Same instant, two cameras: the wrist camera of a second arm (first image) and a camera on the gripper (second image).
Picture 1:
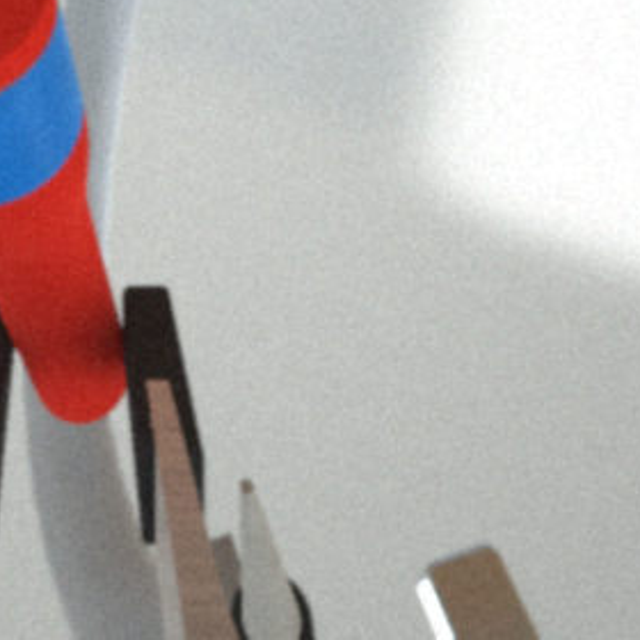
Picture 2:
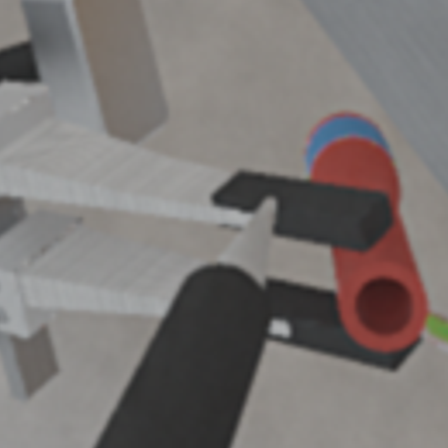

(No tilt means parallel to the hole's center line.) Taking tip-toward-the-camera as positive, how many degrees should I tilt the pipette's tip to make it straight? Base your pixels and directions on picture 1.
8.8 degrees
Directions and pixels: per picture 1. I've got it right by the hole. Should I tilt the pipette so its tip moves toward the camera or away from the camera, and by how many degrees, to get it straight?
Tip toward the camera, 8.8°
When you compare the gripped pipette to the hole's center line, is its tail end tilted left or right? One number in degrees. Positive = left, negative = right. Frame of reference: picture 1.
-0.5
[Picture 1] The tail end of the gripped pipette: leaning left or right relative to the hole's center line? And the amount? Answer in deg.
Right, 0.5°
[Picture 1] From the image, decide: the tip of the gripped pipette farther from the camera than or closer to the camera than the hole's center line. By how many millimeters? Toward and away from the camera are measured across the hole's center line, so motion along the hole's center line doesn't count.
Closer, 20.2 mm
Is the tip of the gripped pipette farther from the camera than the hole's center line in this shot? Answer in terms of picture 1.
No
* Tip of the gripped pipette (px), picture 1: [246, 486]
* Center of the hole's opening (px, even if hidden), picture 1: [81, 366]
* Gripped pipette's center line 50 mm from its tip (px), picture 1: [271, 621]
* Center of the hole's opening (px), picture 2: [384, 306]
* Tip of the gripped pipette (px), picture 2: [270, 203]
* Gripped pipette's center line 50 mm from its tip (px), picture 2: [222, 314]
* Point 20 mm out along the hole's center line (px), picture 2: [396, 354]
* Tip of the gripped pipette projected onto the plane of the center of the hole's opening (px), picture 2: [269, 193]
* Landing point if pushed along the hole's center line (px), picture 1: [245, 473]
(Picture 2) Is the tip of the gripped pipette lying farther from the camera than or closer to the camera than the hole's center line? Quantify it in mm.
Closer, 23.0 mm
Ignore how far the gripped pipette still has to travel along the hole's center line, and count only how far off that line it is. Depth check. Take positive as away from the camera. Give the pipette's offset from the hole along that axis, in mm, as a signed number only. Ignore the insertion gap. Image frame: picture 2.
-23.0
